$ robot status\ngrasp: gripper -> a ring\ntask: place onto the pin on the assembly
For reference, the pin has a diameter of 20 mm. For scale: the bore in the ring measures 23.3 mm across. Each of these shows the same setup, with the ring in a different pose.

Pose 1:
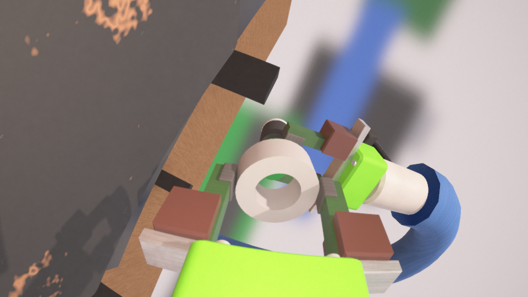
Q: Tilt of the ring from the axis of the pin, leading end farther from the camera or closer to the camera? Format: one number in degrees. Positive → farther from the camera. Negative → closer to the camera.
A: -1
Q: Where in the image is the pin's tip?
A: x=273, y=167

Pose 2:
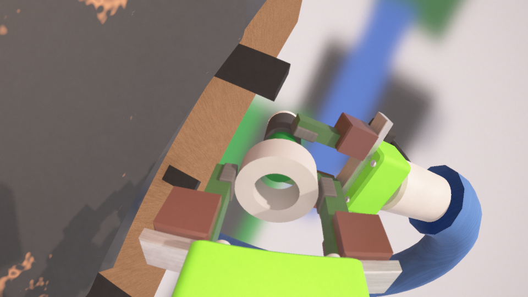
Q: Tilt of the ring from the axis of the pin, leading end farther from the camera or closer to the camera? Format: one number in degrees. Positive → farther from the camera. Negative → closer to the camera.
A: -1
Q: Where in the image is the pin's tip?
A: x=279, y=167

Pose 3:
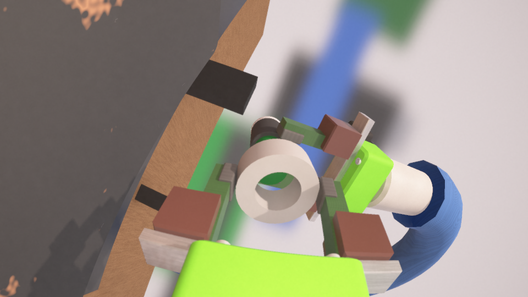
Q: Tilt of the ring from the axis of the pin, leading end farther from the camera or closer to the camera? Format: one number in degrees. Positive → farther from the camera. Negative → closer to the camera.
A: -1
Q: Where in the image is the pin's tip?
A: x=270, y=170

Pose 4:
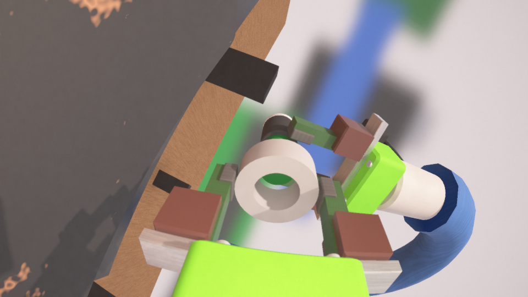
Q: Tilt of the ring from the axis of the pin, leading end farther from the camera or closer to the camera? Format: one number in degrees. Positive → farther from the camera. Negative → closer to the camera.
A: 0
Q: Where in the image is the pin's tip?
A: x=277, y=170

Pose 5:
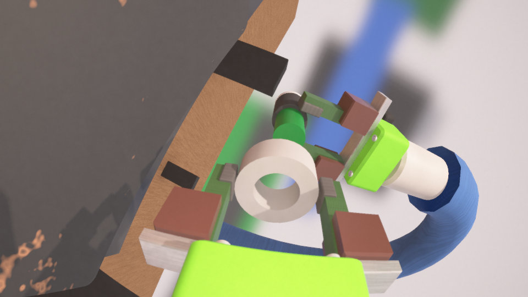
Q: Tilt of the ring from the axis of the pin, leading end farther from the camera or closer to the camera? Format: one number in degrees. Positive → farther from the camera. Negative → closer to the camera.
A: 1
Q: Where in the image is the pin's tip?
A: x=289, y=138

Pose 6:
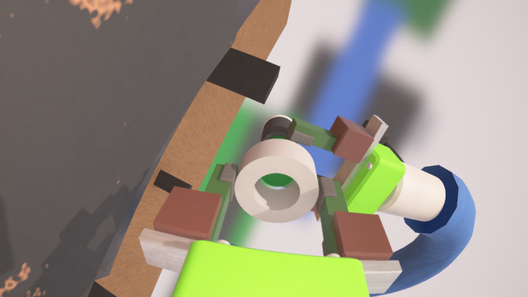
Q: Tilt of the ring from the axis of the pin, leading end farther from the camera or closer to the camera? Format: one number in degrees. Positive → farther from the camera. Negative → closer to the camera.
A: 0
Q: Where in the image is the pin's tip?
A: x=277, y=172
